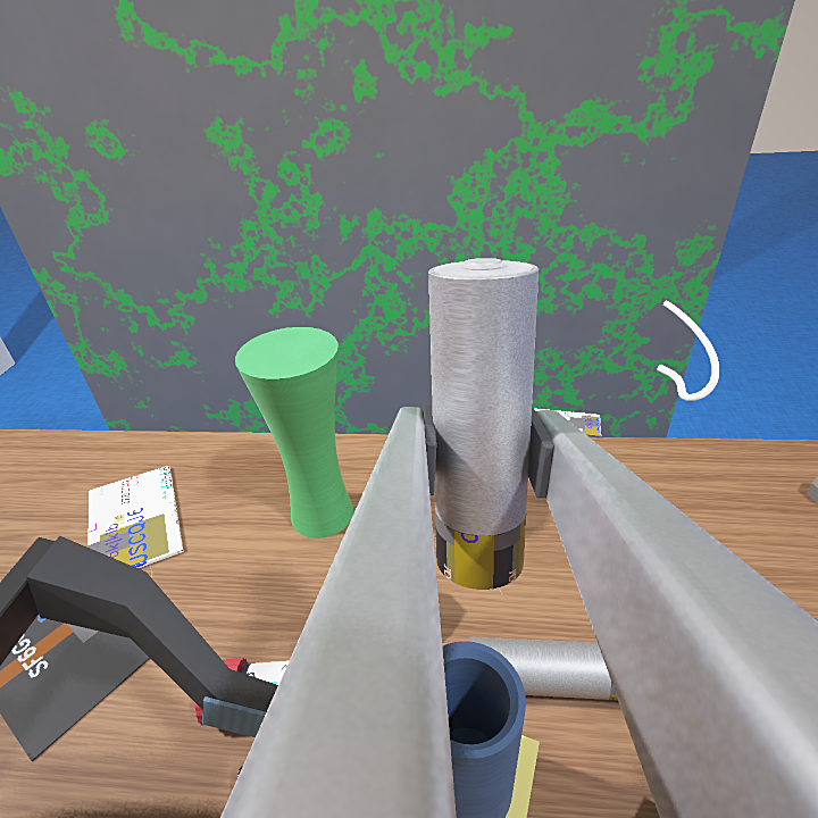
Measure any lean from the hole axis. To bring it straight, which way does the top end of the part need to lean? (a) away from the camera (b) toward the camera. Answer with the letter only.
b
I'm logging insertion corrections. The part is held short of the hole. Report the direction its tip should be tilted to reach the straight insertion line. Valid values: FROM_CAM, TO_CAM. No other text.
FROM_CAM
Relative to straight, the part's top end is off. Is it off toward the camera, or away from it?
away
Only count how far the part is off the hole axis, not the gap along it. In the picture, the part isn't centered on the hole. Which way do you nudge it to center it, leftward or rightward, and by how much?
Leftward, 2.0 mm
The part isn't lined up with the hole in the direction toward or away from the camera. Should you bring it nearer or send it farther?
Nearer
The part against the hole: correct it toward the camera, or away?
toward the camera
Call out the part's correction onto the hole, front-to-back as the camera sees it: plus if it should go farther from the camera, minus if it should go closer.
-16.2 mm
